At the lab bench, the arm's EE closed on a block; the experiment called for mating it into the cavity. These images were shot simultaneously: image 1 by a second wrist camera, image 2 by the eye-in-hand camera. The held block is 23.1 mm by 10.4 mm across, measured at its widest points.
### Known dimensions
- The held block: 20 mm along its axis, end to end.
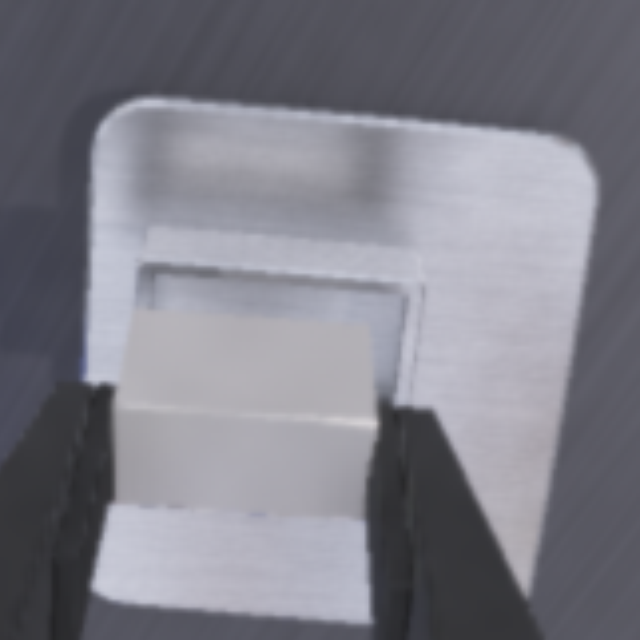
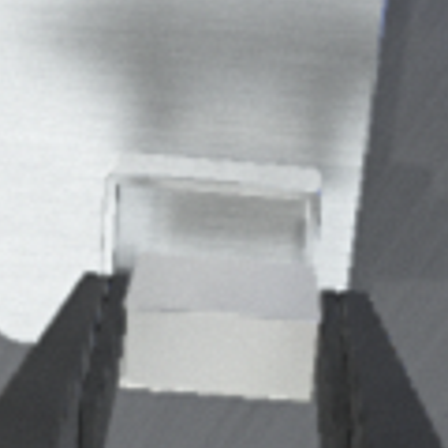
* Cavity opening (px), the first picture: (274, 346)
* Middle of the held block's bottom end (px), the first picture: (247, 362)
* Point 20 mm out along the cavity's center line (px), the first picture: (271, 430)
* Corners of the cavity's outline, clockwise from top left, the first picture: (151, 273), (408, 295), (393, 417), (144, 396)
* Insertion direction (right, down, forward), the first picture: [0.07, -0.45, 0.89]
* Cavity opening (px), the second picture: (209, 241)
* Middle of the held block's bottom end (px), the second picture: (224, 295)
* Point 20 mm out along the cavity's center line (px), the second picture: (202, 296)
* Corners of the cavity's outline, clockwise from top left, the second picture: (116, 184), (310, 200), (299, 296), (111, 280)
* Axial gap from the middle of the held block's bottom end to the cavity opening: 11.5 mm
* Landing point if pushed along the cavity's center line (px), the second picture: (227, 263)
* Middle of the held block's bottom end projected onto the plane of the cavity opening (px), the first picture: (251, 317)
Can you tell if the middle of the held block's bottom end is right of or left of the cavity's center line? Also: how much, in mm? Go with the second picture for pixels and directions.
Right, 2.8 mm
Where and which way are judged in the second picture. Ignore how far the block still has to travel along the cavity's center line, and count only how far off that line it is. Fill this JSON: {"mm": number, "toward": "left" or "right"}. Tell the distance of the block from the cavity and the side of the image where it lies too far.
{"mm": 2.8, "toward": "right"}
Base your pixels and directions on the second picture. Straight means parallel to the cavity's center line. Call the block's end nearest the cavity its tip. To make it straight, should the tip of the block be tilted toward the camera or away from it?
The tip should be tilted 3° toward the camera.
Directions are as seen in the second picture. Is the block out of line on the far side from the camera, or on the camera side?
On the far side from the camera, 3.1 mm.
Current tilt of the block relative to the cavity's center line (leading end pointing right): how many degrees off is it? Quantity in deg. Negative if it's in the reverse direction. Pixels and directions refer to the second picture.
0
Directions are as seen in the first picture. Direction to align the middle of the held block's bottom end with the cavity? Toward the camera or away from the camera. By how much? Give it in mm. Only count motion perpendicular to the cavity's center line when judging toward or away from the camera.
Away, 3.2 mm
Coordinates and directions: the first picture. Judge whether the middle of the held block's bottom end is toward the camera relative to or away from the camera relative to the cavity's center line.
Toward
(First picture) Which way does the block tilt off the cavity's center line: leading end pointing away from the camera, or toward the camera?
Toward
